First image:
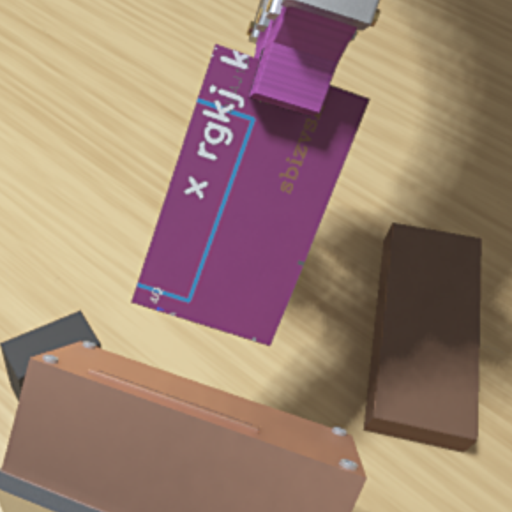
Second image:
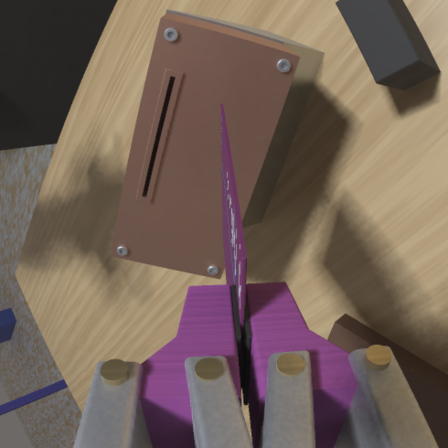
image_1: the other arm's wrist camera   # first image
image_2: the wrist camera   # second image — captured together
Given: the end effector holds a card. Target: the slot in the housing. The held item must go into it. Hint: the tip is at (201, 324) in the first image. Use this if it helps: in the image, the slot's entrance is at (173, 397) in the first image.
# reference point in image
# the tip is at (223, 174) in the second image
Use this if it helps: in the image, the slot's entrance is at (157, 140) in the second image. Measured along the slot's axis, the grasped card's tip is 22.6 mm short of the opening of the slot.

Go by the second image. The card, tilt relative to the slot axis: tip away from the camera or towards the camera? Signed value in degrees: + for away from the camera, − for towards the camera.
-1
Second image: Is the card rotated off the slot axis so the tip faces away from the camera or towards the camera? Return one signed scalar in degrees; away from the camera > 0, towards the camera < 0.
-1
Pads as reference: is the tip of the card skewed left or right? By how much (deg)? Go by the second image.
1° right
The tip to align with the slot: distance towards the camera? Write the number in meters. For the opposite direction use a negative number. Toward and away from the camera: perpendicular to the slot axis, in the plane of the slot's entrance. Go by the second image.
0.0035
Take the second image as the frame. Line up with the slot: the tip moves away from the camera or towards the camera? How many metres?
0.0035 m towards
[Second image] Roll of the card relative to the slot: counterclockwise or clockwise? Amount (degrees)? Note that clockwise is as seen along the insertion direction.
17° counterclockwise
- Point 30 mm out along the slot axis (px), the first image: (202, 310)
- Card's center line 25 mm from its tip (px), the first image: (225, 257)
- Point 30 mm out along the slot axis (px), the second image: (149, 169)
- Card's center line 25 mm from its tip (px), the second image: (226, 208)
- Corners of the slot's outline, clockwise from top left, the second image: (170, 76), (175, 77), (146, 196), (142, 195)
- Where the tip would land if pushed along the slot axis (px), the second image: (220, 151)
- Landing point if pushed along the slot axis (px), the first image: (181, 383)
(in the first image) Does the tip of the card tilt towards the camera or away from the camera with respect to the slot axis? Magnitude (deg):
0°
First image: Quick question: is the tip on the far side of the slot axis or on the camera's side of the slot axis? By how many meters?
0.0266 m to the far side
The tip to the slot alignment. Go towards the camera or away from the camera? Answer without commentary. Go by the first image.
Towards
